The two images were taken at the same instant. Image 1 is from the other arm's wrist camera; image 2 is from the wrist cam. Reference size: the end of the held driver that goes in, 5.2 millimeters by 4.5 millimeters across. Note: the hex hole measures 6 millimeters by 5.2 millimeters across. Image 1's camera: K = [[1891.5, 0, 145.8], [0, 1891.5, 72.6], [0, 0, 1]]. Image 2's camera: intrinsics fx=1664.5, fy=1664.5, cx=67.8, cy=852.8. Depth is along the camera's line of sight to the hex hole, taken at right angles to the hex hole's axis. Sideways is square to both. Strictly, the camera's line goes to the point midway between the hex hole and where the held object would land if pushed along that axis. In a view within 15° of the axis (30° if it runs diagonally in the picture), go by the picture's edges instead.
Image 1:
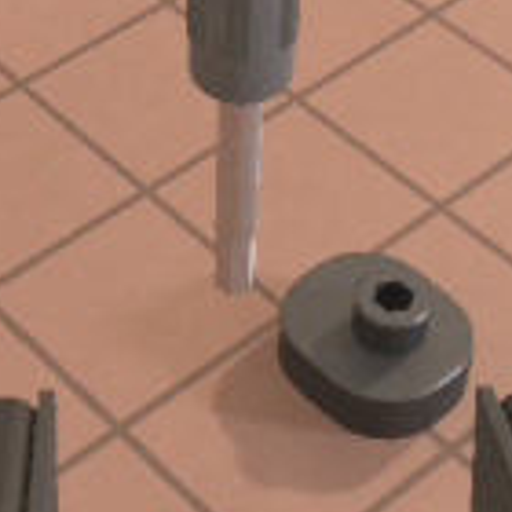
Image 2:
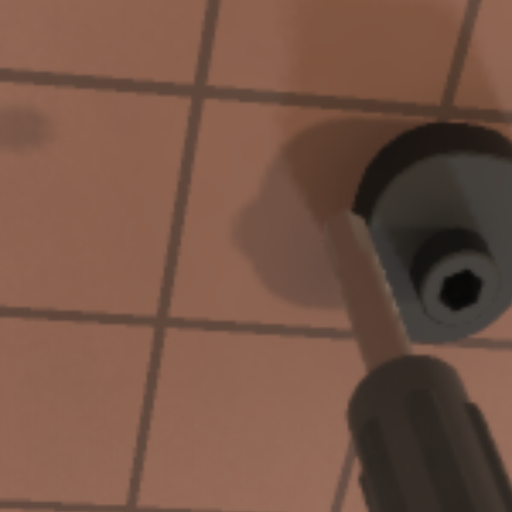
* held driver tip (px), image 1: (233, 283)
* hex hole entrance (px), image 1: (393, 296)
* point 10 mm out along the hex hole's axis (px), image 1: (399, 245)
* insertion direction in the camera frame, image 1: [0.01, 0.73, 0.68]
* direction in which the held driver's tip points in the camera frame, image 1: [0.01, 0.73, 0.68]
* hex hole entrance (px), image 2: (460, 290)
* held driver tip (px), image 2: (342, 228)
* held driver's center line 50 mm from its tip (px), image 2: (432, 482)
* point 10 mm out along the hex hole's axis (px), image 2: (478, 332)
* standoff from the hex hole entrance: 7.7 mm
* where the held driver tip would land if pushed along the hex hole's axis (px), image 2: (331, 197)
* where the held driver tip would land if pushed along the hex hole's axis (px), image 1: (232, 321)
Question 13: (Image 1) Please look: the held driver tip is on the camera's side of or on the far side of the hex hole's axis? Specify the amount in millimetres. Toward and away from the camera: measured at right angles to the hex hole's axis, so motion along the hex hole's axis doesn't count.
camera's side, 6.9 mm
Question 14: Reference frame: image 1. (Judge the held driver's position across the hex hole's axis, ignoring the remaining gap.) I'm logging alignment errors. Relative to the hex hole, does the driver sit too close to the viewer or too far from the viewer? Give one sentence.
It sits too close to the viewer.
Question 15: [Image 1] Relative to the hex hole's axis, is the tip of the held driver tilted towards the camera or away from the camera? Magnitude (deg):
0°
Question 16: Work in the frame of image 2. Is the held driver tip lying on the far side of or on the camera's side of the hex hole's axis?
camera's side
